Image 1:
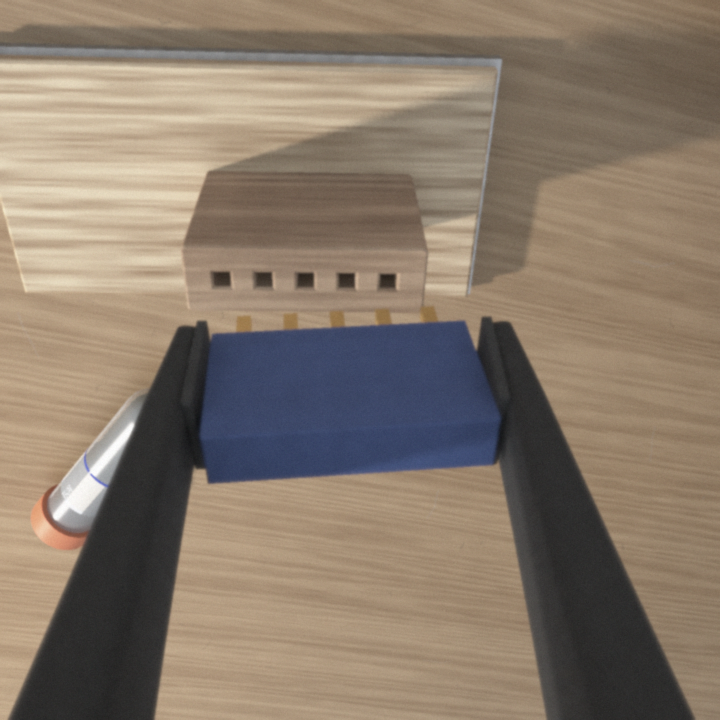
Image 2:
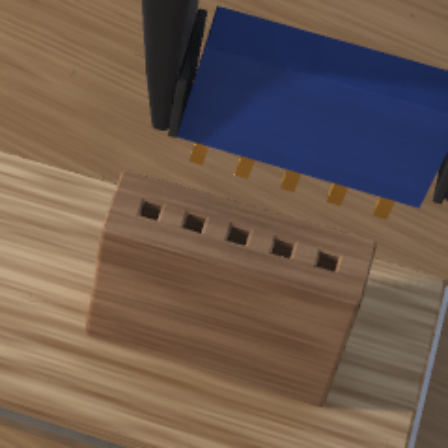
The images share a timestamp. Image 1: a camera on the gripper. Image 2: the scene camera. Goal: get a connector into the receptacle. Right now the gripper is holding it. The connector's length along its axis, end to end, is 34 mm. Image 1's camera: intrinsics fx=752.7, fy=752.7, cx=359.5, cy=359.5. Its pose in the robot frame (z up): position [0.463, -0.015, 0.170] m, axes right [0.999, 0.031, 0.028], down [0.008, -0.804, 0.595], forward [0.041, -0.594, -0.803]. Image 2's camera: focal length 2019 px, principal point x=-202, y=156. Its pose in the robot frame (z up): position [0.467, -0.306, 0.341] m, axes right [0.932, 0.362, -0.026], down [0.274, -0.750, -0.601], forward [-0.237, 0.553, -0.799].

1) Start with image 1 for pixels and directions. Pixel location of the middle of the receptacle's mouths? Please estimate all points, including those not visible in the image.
x=305, y=281

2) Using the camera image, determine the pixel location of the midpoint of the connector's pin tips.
x=336, y=316

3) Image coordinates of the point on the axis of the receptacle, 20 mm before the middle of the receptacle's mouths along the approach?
x=302, y=340

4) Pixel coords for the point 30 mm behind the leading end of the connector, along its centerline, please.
x=350, y=431

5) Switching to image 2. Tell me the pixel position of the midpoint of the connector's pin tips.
x=288, y=185

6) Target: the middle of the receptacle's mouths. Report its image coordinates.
x=238, y=234

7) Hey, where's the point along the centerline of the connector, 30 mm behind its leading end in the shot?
x=331, y=77

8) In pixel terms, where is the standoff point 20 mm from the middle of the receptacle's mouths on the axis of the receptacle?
x=256, y=167

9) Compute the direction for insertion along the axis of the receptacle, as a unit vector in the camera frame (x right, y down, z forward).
[0.03, 0.60, 0.80]

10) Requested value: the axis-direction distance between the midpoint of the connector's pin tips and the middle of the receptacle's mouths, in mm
15.3 mm

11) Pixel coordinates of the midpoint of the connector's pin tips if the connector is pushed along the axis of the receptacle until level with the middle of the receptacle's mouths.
x=274, y=235

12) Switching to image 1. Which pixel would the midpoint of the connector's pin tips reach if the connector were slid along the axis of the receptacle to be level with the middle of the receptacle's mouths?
x=336, y=273

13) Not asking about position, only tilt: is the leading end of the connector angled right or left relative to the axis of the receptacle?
Left

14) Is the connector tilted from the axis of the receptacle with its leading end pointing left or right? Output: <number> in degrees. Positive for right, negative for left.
-3.6

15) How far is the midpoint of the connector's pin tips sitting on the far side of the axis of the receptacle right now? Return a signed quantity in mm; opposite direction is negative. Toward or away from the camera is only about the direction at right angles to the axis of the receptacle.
-2.0

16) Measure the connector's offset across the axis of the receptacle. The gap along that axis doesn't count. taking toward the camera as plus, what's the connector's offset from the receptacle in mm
+2.0 mm

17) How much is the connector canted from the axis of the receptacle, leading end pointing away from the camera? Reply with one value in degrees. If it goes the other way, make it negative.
-0.1

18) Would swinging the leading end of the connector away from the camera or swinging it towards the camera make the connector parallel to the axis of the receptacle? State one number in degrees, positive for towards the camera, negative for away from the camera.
-0.1

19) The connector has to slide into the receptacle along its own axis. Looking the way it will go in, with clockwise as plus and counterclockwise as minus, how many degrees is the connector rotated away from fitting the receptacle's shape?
-1.8°

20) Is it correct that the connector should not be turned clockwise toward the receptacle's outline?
No

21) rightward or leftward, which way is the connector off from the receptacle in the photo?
rightward

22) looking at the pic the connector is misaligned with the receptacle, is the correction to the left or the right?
to the left

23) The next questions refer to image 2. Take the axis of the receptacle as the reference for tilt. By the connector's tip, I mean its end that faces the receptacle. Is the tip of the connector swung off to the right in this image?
No.

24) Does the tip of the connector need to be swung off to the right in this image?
Yes.
